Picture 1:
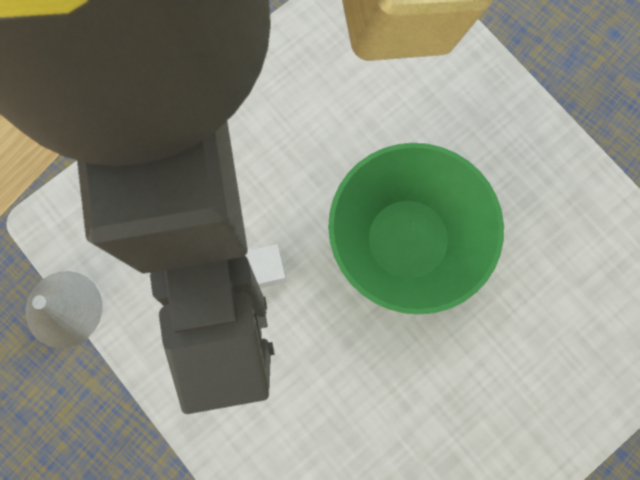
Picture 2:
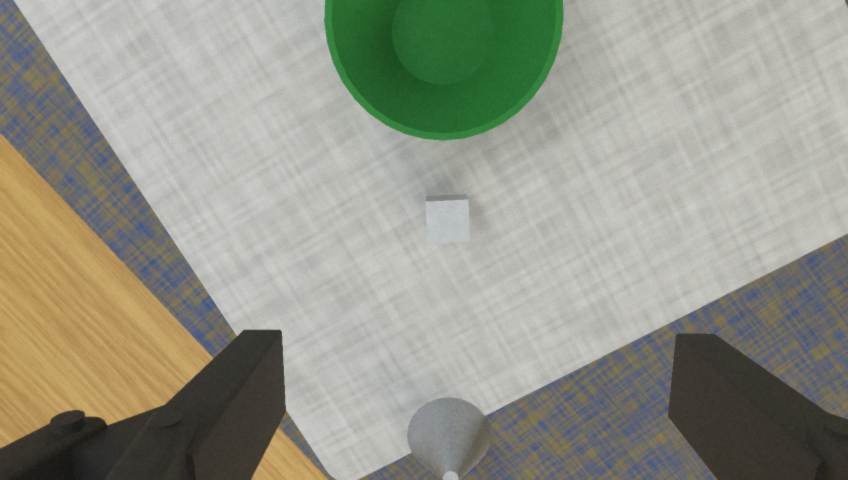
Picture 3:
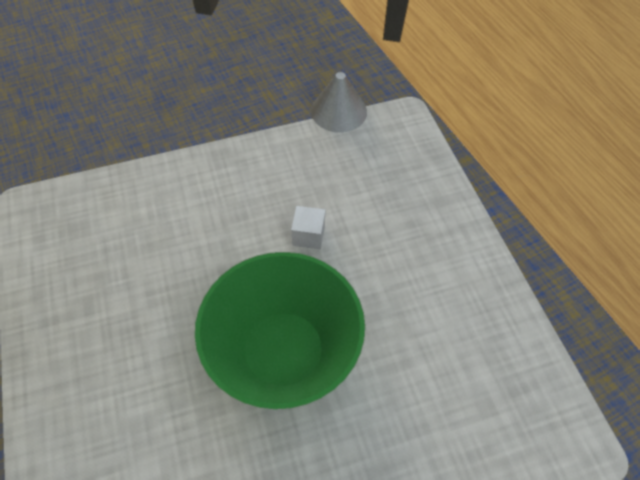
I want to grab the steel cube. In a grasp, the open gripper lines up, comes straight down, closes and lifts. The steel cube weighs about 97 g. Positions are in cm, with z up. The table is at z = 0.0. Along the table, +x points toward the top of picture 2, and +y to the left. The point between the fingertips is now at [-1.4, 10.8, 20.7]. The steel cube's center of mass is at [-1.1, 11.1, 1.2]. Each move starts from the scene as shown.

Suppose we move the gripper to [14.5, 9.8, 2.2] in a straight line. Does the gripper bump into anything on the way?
Yes.

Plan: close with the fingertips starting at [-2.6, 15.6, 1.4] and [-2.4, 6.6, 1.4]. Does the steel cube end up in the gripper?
Yes.

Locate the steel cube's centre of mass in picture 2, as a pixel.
[447, 218]

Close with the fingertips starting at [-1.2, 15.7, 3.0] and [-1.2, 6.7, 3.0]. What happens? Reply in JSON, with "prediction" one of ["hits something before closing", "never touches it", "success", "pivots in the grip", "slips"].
{"prediction": "never touches it"}

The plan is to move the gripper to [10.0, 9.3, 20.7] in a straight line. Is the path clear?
Yes

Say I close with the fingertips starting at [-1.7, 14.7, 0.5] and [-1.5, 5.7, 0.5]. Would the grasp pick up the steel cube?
Yes.

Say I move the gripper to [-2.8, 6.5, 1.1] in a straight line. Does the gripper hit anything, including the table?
Yes

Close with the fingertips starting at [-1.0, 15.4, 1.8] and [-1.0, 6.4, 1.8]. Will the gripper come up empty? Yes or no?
No

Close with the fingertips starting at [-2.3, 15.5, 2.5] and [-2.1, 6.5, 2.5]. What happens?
The fingers miss it, and close on air.

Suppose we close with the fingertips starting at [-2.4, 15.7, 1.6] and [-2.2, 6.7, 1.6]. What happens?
It's held firmly, and lifts cleanly.
